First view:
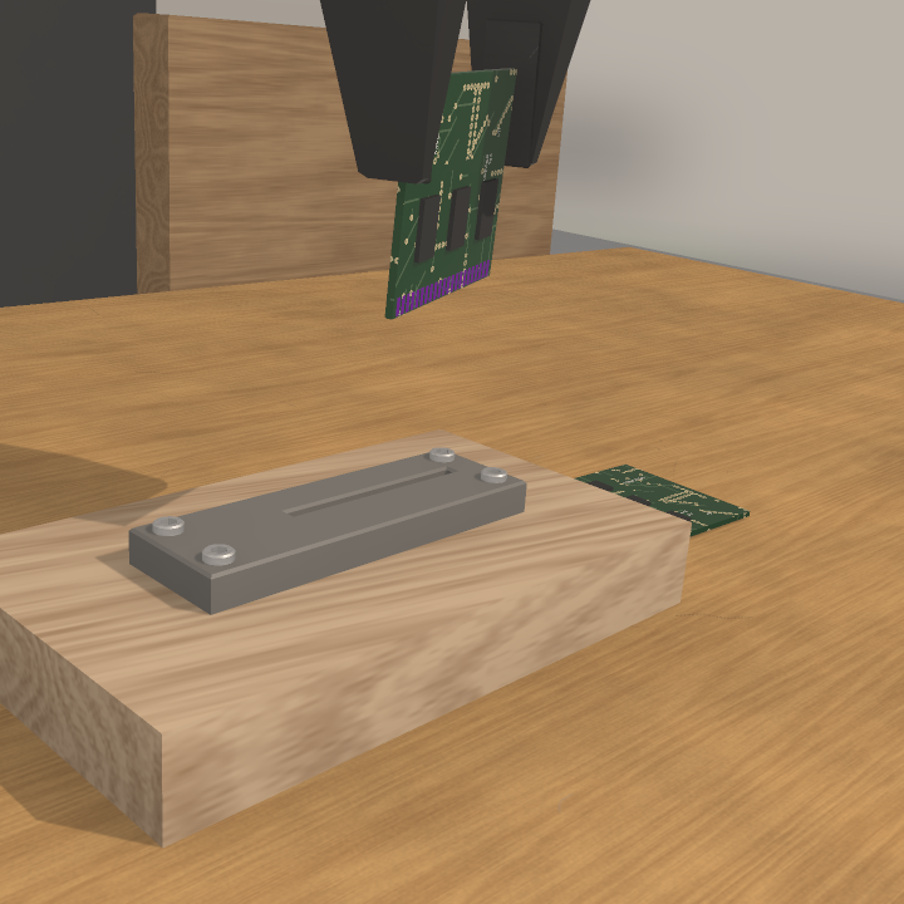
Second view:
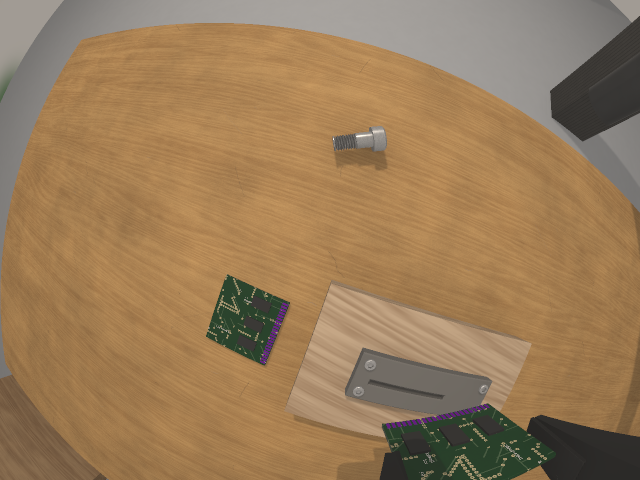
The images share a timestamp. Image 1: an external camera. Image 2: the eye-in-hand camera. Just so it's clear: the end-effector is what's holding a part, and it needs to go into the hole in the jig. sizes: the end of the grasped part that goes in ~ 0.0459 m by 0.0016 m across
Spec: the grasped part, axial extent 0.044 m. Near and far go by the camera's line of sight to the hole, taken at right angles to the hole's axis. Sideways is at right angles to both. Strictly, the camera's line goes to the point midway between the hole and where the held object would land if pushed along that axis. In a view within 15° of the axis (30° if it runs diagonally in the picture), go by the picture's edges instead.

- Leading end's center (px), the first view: [441, 295]
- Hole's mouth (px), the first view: [375, 489]
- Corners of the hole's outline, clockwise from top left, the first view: [285, 511], [446, 467], [454, 470], [294, 515]
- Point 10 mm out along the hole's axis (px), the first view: [377, 446]
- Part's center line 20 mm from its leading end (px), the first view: [452, 197]
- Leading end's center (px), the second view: [438, 416]
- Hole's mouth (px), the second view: [408, 391]
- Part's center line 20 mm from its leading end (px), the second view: [460, 442]
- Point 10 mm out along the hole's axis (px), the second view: [413, 400]
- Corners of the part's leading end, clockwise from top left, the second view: [382, 423], [487, 403], [486, 406], [382, 426]
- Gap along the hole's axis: 45.0 mm
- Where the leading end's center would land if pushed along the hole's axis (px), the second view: [410, 371]
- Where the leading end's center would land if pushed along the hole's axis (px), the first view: [427, 502]
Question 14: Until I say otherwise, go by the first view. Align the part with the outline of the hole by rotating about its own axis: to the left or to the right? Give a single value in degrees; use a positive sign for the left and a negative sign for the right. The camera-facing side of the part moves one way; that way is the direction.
19.9
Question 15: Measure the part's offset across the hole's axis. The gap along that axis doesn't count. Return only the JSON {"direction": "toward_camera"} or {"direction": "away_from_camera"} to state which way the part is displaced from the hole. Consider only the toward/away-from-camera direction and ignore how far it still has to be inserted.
{"direction": "toward_camera"}
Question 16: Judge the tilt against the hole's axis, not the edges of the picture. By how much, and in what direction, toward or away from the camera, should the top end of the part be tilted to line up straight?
4.1° away from the camera
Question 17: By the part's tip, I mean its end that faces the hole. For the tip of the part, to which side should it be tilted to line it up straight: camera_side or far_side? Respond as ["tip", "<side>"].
["tip", "camera_side"]
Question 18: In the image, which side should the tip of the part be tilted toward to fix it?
Right
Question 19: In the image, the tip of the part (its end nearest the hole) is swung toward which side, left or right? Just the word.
left
